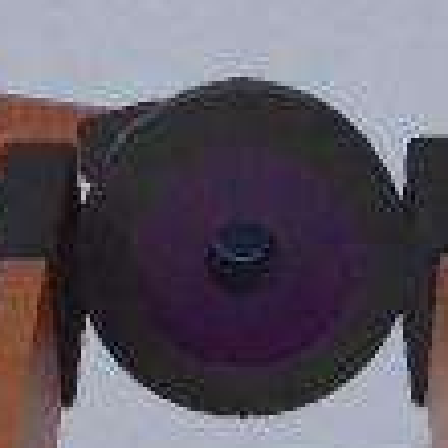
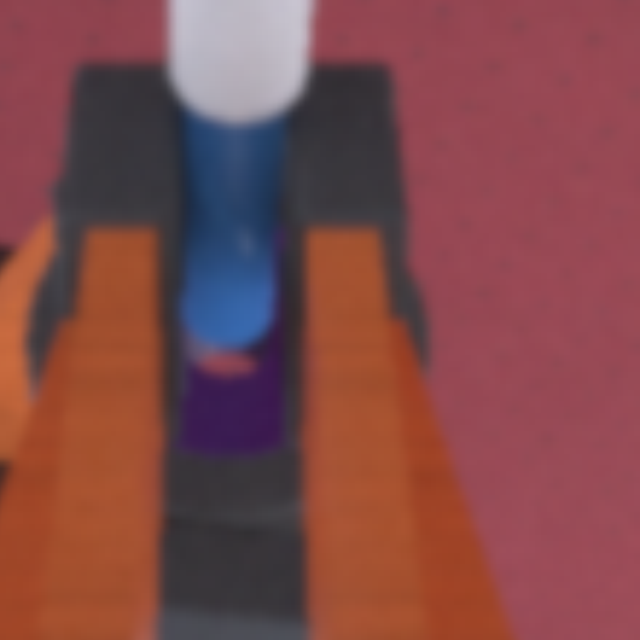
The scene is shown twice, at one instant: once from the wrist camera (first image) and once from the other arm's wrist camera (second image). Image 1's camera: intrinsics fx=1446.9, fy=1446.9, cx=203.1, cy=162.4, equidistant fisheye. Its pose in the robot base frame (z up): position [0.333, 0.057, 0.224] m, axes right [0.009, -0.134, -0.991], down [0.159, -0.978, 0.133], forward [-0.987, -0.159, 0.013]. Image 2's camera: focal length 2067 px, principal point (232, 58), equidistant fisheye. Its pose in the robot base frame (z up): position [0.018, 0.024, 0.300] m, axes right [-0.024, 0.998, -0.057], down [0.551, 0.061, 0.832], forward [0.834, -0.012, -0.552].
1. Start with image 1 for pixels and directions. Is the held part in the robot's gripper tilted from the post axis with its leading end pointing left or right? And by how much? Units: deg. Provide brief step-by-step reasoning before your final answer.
Leading end at (242, 234)
10 mm back along its center line: (242, 255)
If it were straight, that would be at (242, 255)
The difference has a component of 0.0 px left
At about 9.61 px/mm, that's 0.0 / 9.61 = 0.0 mm
Its back end leans asin(0.0 / 10) = 0° that way
=> 0°
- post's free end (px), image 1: (242, 229)
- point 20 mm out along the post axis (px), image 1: (242, 271)
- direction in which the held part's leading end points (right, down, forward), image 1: [0.02, -0.16, 0.99]
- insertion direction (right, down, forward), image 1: [0.02, -0.16, 0.99]
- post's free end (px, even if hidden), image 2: (226, 311)
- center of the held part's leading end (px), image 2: (228, 332)
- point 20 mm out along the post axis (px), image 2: (221, 414)
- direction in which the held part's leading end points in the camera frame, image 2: [0.02, -0.58, -0.81]
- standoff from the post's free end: 3.9 mm
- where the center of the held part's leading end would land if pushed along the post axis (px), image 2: (229, 310)
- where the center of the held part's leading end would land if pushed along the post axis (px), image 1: (242, 227)
